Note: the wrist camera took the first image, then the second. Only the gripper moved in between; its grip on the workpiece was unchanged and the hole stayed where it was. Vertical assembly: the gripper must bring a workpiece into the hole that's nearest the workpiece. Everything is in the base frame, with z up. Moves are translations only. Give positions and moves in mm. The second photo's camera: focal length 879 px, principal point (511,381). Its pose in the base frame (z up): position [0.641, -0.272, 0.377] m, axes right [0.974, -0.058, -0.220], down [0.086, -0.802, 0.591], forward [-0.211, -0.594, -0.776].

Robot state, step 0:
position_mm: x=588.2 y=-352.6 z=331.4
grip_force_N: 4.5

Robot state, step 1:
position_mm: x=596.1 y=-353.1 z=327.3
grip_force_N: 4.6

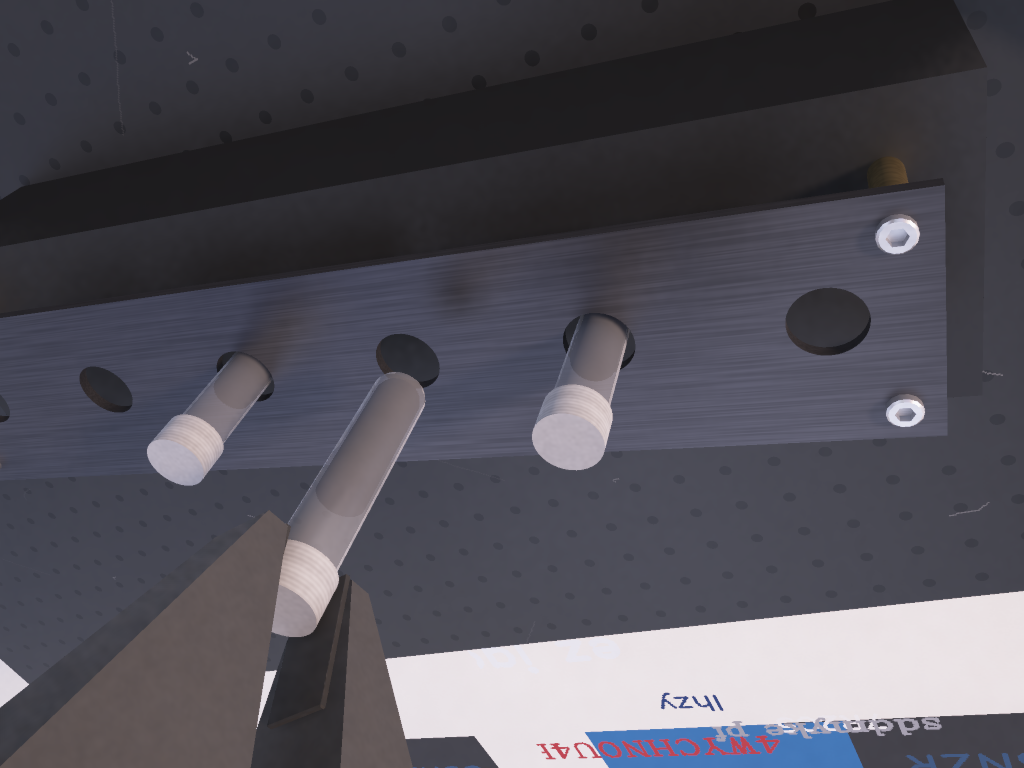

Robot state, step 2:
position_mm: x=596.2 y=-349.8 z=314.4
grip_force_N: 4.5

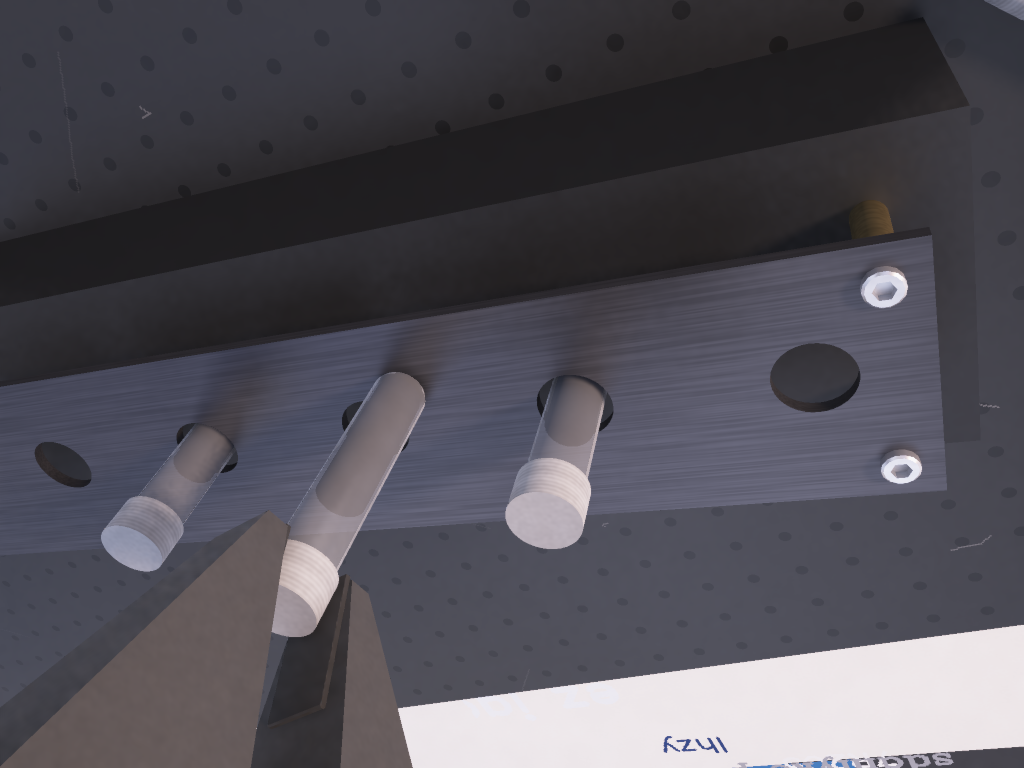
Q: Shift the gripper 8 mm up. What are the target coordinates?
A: x=596.2 y=-349.8 z=322.4
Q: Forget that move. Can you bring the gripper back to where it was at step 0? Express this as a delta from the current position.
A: x=-8.0 y=-2.8 z=17.0
